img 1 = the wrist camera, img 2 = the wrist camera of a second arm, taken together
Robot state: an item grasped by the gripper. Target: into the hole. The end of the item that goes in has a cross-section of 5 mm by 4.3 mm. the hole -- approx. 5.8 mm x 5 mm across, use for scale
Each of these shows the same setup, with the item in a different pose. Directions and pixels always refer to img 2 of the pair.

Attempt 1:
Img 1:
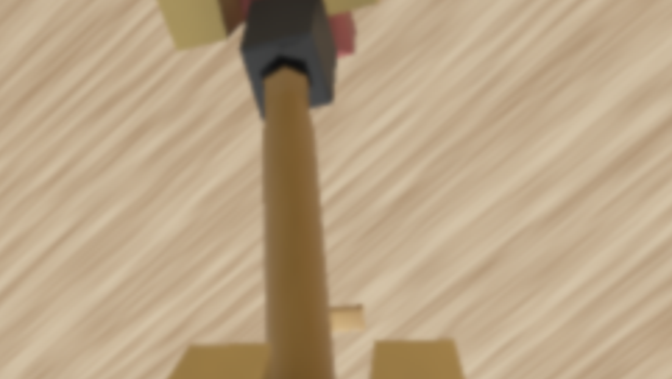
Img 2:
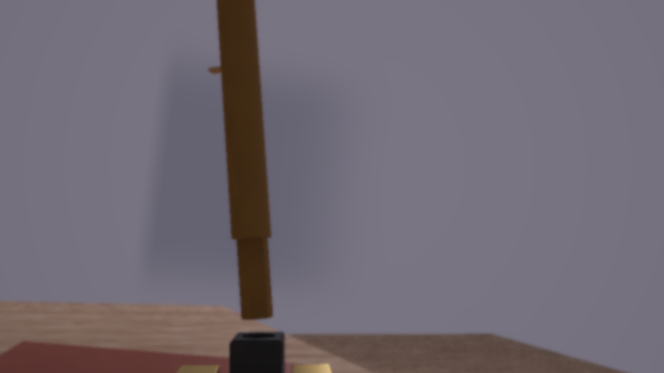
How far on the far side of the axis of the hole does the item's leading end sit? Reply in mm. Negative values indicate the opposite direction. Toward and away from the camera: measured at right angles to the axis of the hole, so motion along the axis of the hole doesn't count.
0.0
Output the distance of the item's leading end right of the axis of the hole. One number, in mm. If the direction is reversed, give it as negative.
-0.2
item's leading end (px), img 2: [257, 318]
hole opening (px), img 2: [258, 335]

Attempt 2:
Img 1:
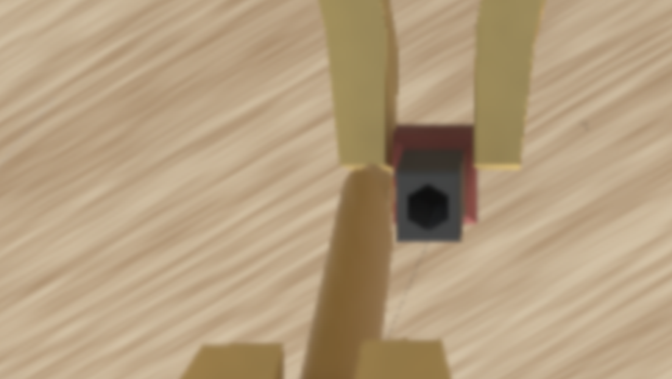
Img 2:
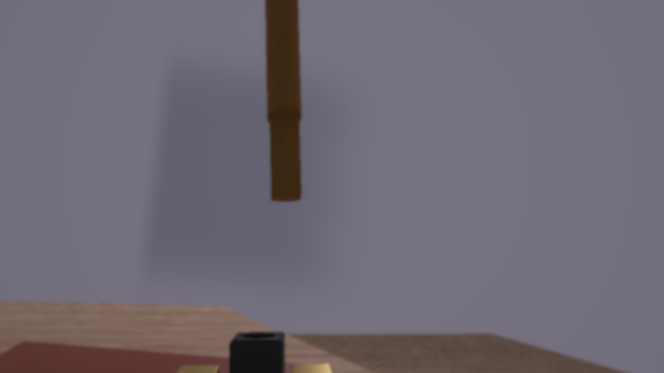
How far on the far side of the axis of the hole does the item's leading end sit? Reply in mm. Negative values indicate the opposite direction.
-7.7
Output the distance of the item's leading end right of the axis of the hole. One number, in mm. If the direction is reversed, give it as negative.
4.0
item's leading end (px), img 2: [286, 199]
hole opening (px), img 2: [258, 335]

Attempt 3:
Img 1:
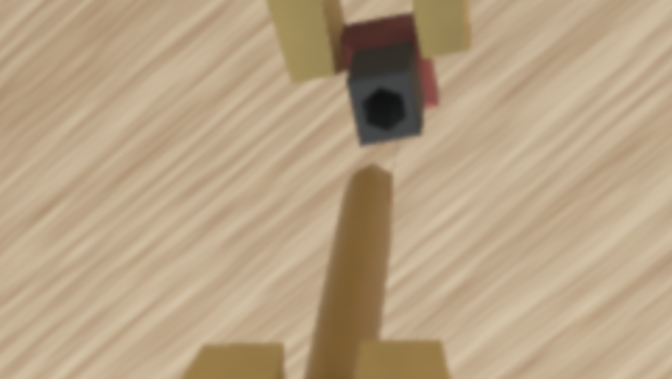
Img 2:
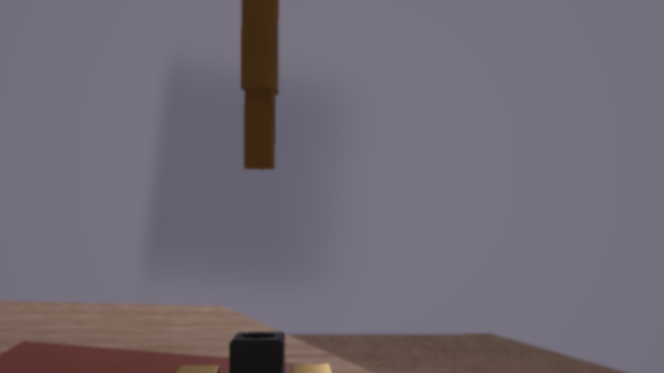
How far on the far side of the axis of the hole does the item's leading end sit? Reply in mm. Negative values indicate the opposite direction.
-0.2
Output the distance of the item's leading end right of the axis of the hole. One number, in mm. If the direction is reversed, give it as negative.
-0.1
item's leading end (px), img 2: [259, 168]
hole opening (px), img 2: [258, 335]

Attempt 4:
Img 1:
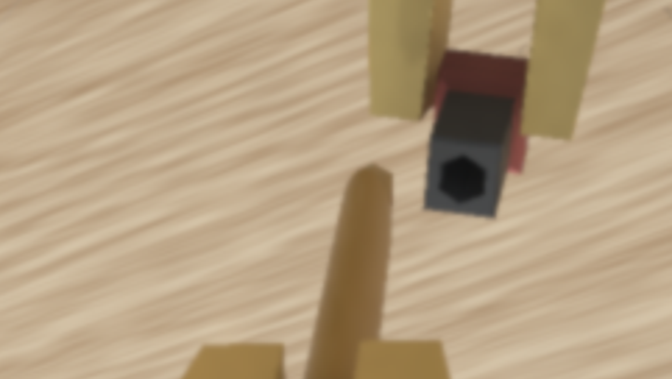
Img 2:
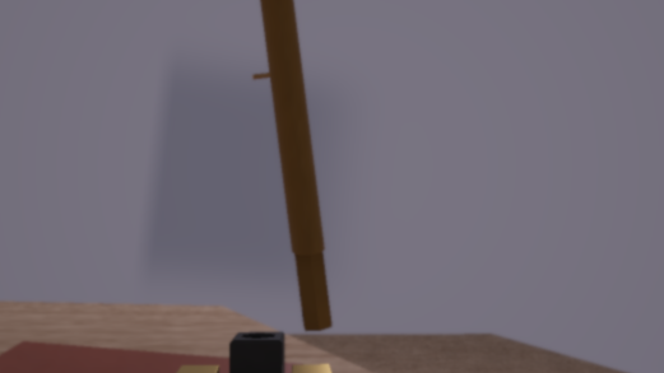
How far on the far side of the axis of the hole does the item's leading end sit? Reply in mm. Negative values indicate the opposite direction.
1.0
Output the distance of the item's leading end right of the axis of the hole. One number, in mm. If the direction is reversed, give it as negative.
9.2
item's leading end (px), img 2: [317, 327]
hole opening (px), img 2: [258, 335]

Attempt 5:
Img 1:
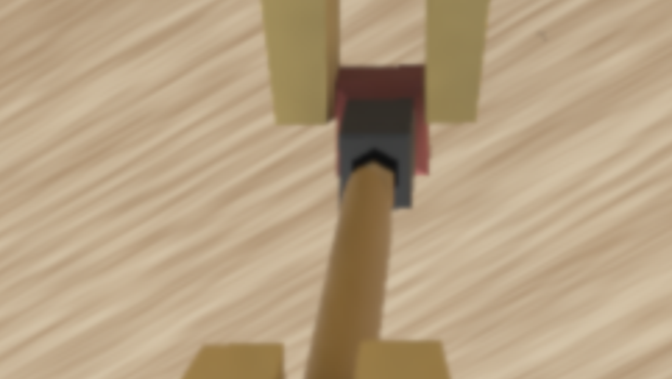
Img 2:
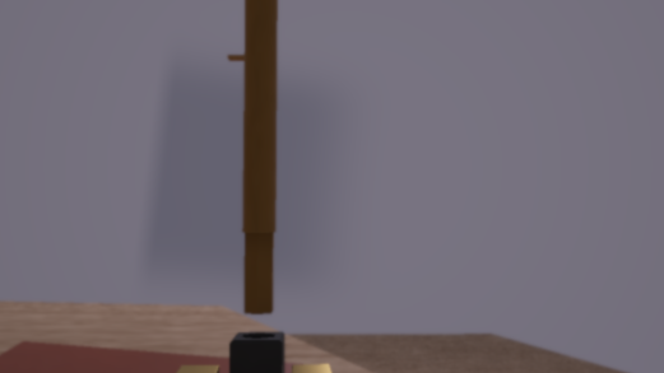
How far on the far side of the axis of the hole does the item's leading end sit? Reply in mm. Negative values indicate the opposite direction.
0.0
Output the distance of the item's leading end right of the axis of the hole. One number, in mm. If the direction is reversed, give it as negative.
0.0
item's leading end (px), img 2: [258, 312]
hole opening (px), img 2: [258, 335]

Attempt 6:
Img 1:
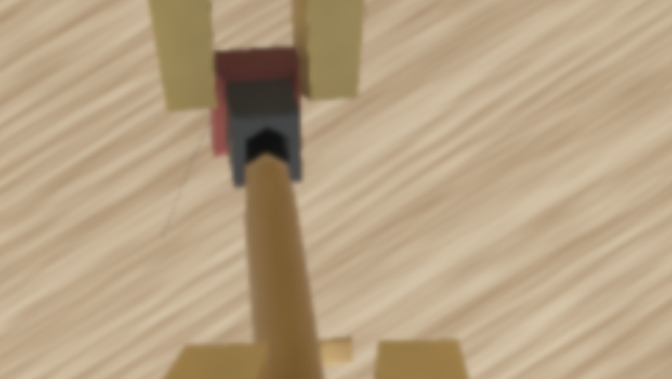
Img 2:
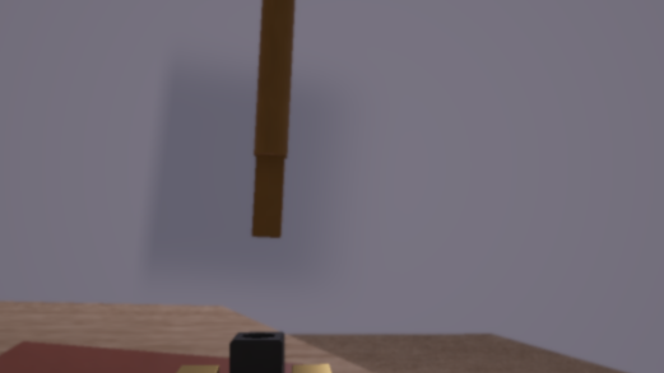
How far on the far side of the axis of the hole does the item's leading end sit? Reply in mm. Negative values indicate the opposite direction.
-2.8
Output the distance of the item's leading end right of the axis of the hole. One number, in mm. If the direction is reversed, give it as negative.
1.1
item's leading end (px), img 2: [266, 237]
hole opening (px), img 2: [258, 335]
